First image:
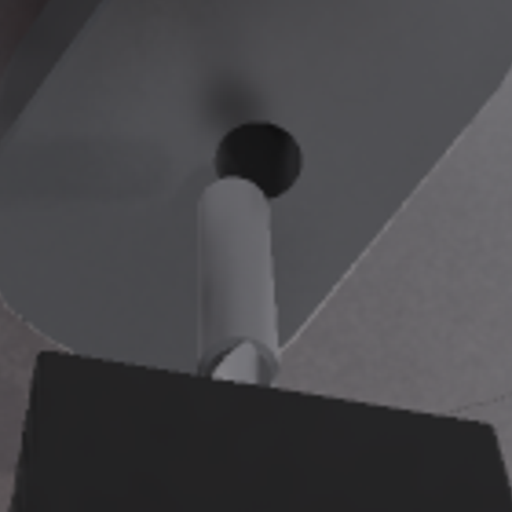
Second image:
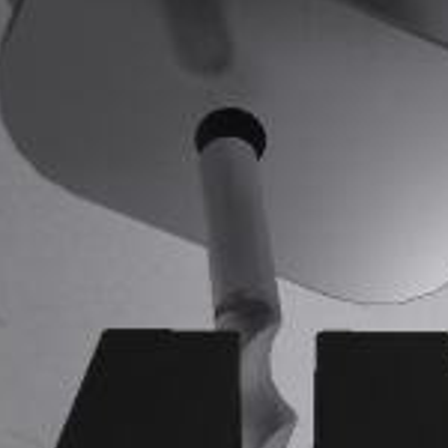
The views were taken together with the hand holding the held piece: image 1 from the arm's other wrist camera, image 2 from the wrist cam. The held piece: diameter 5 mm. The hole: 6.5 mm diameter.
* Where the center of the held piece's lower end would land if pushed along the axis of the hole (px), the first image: (232, 157)
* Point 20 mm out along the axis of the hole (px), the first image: (260, 293)
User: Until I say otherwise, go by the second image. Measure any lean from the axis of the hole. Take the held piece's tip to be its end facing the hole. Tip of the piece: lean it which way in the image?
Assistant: Right
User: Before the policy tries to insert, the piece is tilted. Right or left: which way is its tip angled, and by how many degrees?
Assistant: Left, 5 degrees
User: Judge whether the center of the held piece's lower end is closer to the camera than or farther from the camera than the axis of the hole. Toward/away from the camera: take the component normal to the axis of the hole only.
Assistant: Closer
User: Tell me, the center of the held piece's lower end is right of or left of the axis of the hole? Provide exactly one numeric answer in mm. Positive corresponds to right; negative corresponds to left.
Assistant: -0.1
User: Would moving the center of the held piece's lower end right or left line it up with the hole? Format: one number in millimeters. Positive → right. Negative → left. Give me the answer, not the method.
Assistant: 0.1
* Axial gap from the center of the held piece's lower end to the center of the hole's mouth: 8.2 mm
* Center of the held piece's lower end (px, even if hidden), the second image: (227, 160)
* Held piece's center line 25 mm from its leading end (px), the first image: (238, 364)
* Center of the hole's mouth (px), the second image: (230, 140)
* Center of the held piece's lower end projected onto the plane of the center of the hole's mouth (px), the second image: (230, 120)
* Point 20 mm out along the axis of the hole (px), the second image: (223, 246)
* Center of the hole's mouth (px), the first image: (258, 161)
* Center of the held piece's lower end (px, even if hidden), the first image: (232, 207)
